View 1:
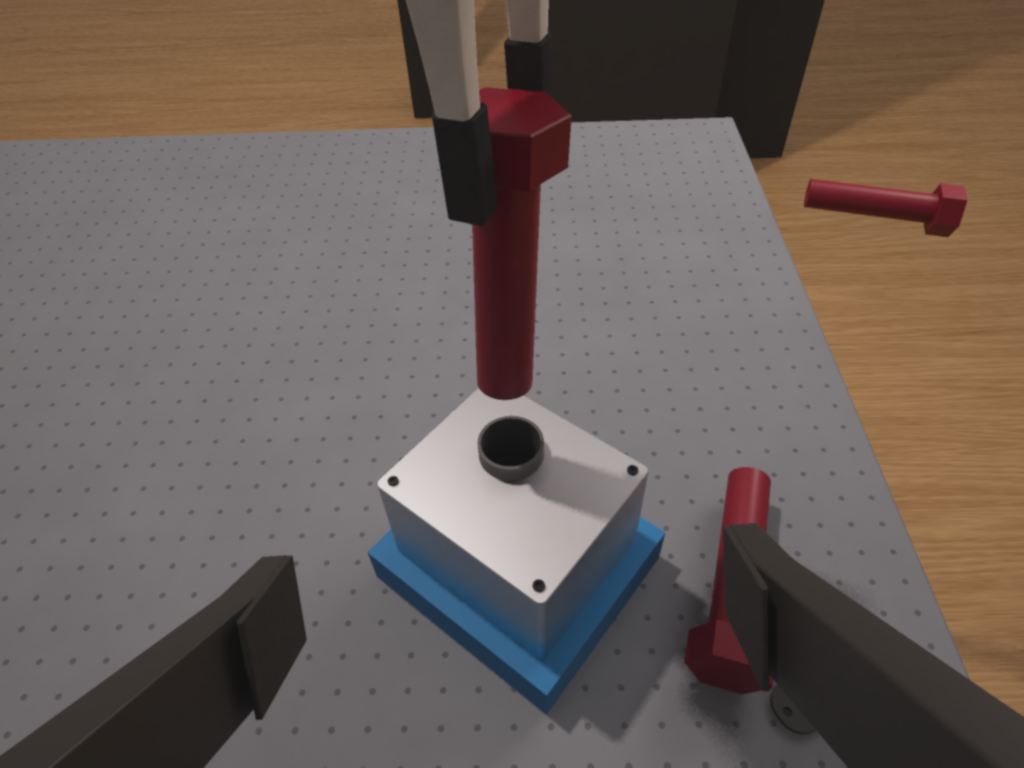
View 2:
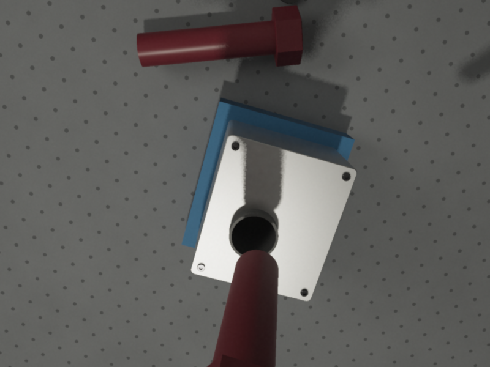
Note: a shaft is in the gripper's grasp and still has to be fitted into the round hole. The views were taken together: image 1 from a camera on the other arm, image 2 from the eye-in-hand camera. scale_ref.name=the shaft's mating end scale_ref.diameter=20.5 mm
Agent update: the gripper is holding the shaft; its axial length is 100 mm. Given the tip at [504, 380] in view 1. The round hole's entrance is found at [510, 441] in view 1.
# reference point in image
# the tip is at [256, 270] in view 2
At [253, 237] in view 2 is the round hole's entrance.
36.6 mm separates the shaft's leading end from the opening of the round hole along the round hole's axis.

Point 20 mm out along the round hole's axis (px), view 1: [508, 410]
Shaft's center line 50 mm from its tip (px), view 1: [505, 265]
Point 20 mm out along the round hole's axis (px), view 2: [255, 253]
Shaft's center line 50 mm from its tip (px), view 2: [248, 334]
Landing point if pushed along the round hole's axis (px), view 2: [253, 238]
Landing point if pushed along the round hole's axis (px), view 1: [508, 441]
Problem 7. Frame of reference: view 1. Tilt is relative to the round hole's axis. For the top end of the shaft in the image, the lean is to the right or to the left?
right
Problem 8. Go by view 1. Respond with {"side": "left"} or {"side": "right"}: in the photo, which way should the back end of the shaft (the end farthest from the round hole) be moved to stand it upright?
{"side": "left"}
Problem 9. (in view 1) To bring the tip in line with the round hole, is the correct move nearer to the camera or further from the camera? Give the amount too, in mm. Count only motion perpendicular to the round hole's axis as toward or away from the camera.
Nearer, 0.4 mm
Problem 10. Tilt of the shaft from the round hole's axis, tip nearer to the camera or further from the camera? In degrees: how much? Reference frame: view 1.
Nearer, 5°
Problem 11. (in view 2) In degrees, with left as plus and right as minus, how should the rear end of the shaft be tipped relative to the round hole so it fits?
-6°
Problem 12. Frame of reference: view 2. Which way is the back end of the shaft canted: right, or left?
It's canted left.
